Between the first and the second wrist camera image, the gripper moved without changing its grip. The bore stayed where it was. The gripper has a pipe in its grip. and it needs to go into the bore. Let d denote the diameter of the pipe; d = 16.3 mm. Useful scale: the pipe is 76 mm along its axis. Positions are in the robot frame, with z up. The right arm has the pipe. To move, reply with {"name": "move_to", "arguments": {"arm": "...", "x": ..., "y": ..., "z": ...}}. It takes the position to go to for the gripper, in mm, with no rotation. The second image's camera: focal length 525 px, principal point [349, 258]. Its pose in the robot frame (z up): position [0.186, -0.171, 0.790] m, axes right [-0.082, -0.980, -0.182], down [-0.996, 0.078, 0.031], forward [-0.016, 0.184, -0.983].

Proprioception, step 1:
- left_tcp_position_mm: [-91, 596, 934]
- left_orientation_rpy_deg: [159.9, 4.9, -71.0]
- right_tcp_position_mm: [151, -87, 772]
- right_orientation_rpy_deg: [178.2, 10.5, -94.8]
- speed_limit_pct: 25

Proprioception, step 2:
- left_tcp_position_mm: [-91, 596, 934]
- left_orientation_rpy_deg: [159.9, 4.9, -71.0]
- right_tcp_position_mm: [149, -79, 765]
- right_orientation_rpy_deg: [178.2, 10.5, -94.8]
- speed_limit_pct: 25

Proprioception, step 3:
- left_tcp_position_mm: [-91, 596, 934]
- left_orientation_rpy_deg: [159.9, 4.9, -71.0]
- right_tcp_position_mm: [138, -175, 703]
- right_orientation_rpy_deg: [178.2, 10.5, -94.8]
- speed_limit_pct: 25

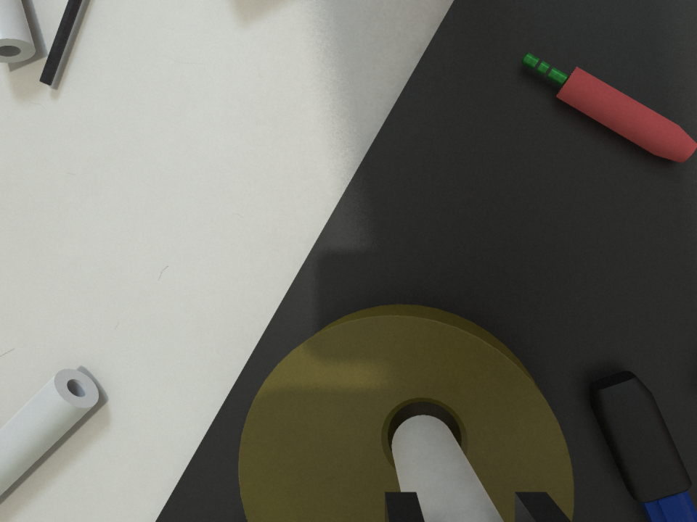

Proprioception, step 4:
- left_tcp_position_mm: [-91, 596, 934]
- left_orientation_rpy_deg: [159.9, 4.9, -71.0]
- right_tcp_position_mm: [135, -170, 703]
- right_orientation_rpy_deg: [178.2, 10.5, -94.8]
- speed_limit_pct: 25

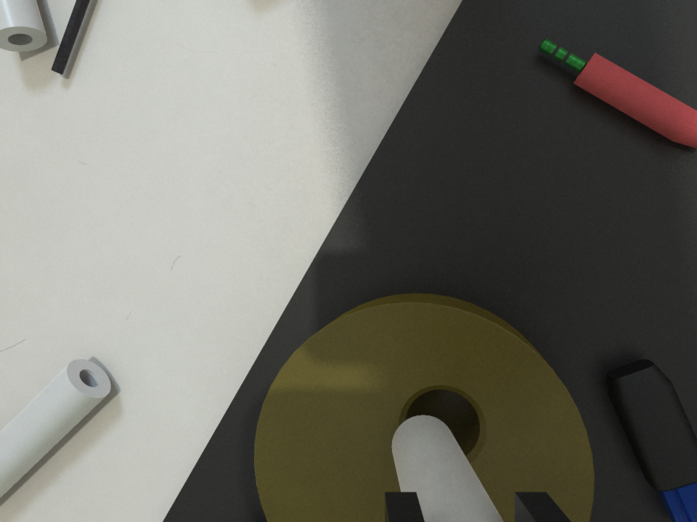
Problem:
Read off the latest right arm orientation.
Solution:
[178.2, 10.5, -94.8]
